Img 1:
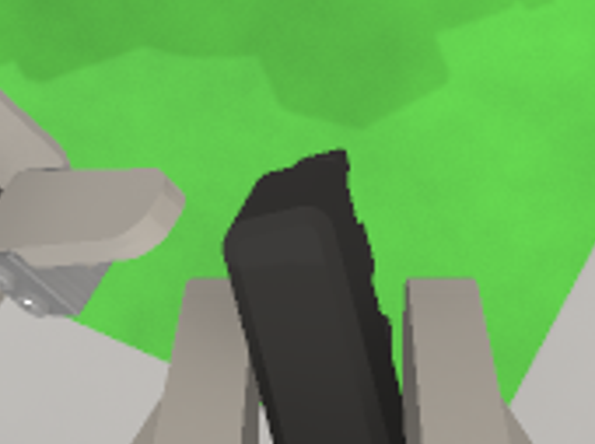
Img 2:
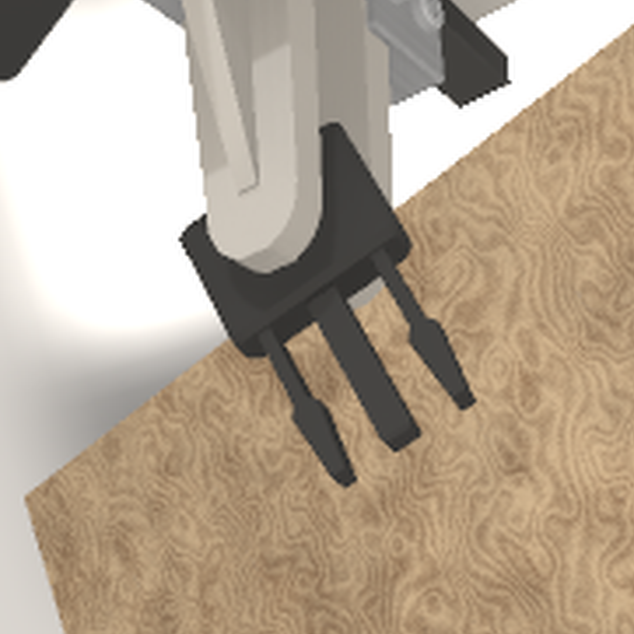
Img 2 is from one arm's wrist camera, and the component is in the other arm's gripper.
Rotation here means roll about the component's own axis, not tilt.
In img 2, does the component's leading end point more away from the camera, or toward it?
Toward

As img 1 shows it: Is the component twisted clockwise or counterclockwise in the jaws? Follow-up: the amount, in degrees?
14 degrees counterclockwise

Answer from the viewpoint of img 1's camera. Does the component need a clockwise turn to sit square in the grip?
Yes

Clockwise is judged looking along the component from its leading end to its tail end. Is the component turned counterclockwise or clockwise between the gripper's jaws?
Clockwise

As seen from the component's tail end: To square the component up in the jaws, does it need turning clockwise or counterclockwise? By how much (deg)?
14 degrees clockwise
